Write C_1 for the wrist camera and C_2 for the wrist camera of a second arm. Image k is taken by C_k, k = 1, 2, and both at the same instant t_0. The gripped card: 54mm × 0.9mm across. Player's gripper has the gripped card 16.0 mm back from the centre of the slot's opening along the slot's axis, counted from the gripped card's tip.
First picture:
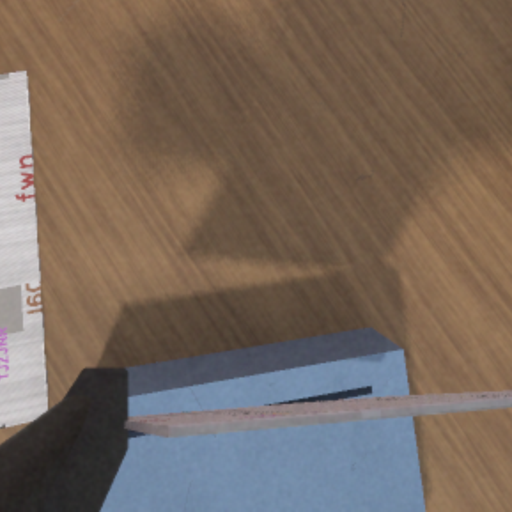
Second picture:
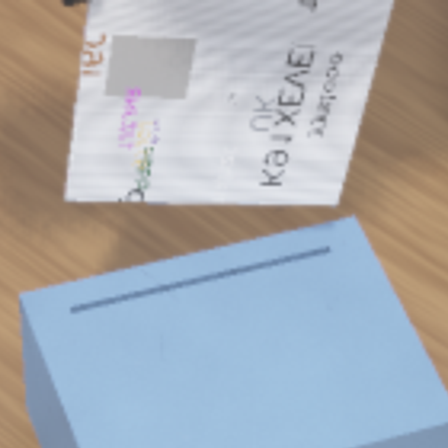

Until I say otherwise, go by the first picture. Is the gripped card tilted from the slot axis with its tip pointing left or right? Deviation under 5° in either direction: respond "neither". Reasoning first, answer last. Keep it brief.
Tip at x=251, y=409
50 mm back along its center line: x=334, y=408
If it were straight, that would be at x=270, y=504
The difference has a component of 64.1 px right
At about 7.53 px/mm, that's 64.1 / 7.53 = 8.5 mm
Its rear end leans asin(8.5 / 50) = 10° that way, so its tip points left
Final answer: Left

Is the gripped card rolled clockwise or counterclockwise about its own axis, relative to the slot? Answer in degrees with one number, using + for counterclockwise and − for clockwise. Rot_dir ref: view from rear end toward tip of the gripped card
-6

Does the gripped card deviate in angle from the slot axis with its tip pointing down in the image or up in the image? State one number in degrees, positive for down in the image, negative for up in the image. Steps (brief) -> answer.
Tip at x=251, y=409
50 mm back along its center line: x=334, y=408
If it were straight, that would be at x=270, y=504
The difference has a component of 88.7 px up in the image
At about 8.7 px/mm, that's 88.7 / 8.7 = 10.2 mm
Its rear end leans asin(10.2 / 50) = 12° that way, so its tip points down in the image
Final answer: +12

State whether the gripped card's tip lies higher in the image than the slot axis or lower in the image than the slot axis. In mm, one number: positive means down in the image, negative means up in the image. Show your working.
Tip at x=251, y=409, slot at x=246, y=412
Gap along the axis ≈ 16.0 mm
Pushed straight in, it lands at x=247, y=391
Its miss has a component of 21.6 px up in the image
Scale that way ≈ 5.34 px/mm
Offset = 21.6 / 5.34 = 4.0 mm
Final answer: -4.0
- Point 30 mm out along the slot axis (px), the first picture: x=253, y=455
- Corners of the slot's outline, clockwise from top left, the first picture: x=115, y=432, x=368, y=386, x=369, y=394, x=115, y=440
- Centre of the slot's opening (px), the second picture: x=202, y=279
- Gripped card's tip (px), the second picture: x=204, y=202
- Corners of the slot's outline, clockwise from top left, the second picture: x=73, y=306, x=325, y=247, x=328, y=252, x=75, y=312
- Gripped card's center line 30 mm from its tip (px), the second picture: x=235, y=47
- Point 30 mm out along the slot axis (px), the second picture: x=213, y=160
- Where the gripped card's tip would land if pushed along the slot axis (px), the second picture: x=199, y=263
